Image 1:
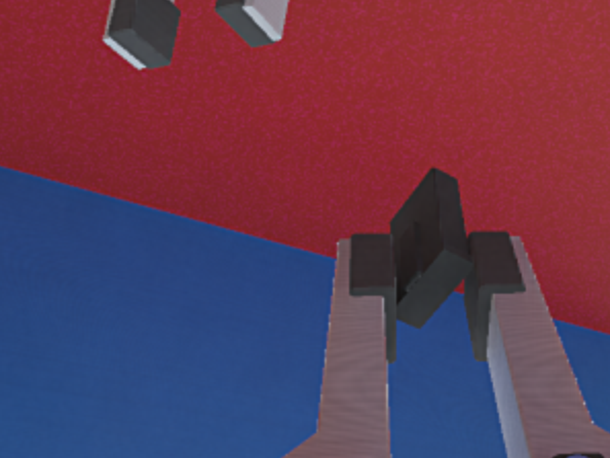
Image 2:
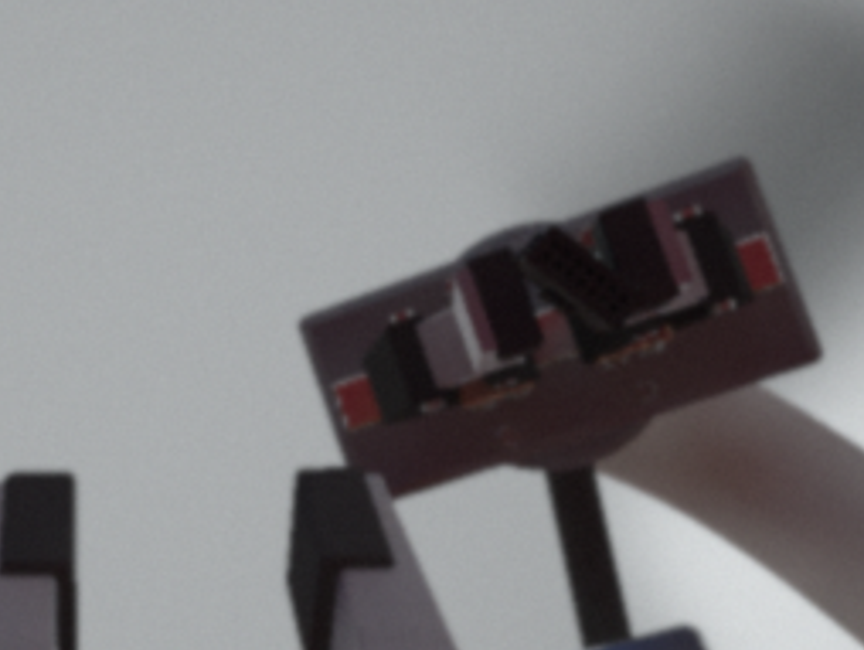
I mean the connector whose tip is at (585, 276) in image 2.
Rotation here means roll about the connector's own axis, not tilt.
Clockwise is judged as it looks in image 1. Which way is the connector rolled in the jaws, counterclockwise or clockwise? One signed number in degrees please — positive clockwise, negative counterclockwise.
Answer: 31
